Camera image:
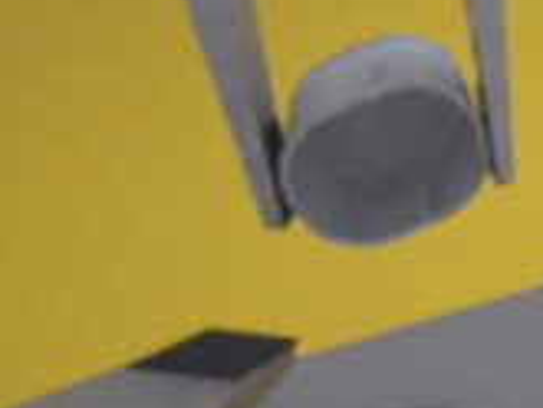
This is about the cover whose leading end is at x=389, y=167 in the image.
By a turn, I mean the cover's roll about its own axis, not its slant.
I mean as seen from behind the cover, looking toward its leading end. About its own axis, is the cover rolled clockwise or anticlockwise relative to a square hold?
Clockwise
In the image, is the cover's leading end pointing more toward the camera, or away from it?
Toward
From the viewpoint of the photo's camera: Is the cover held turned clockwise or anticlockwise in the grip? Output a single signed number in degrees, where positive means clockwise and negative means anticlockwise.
-14
